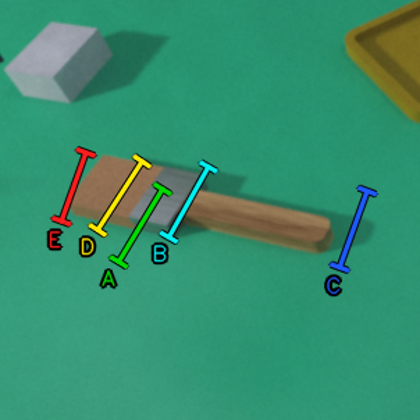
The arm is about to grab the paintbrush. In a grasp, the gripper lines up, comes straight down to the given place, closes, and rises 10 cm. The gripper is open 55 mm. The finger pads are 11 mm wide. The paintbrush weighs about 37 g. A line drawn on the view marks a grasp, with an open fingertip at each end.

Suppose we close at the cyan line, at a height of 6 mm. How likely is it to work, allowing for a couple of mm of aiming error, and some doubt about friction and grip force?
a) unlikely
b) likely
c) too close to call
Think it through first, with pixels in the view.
Open fingertips: (168, 237) and (208, 166)
Way in: clear.
The fingers overlap it by 7 mm from their tips.
Width at the pads: 39 mm
Once gripped, the pads press on it head-on.
Weight: about 37 g
Center of mass: (184, 205), 1 mm horizontally from the middle of where it's gripped
The pads can hold that.
Answer: b
